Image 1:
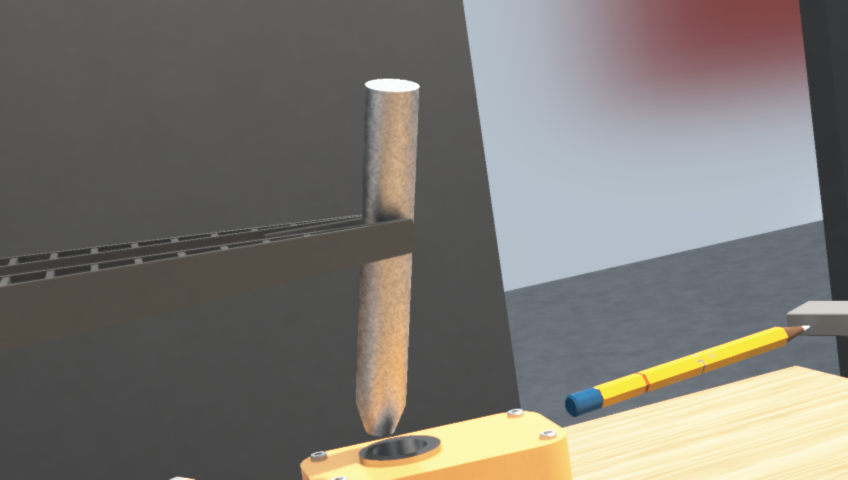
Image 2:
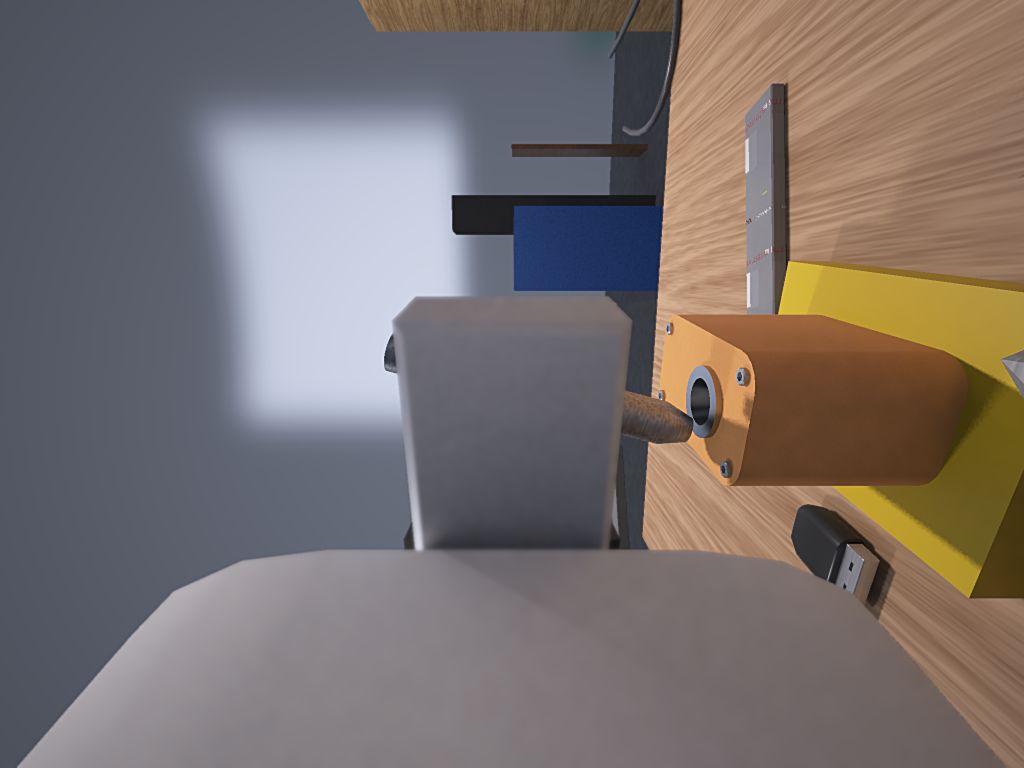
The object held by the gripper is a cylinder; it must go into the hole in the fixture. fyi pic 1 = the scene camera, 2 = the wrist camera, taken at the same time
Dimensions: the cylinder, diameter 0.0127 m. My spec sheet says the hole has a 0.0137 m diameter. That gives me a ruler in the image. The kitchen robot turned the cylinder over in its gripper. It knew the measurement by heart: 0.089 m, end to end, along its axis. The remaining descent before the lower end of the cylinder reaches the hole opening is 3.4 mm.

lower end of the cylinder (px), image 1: (379, 429)
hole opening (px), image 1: (399, 447)
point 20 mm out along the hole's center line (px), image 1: (387, 370)
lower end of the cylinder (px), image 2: (687, 429)
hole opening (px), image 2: (699, 401)
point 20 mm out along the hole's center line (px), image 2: (630, 401)
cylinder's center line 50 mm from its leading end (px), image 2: (520, 384)
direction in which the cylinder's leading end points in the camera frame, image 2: [0.96, 0.26, -0.05]
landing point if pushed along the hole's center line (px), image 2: (699, 429)
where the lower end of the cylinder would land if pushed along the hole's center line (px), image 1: (381, 442)
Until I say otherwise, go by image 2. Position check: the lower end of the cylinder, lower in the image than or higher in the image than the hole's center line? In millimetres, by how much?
lower, 8.1 mm
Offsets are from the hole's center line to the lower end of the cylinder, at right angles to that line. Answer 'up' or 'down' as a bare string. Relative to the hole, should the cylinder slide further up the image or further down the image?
up
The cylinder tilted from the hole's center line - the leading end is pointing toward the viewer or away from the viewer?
toward
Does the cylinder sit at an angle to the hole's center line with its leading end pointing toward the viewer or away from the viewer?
toward
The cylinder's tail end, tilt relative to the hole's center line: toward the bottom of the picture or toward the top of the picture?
up
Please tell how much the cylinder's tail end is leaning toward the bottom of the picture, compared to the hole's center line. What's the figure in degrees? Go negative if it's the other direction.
-15
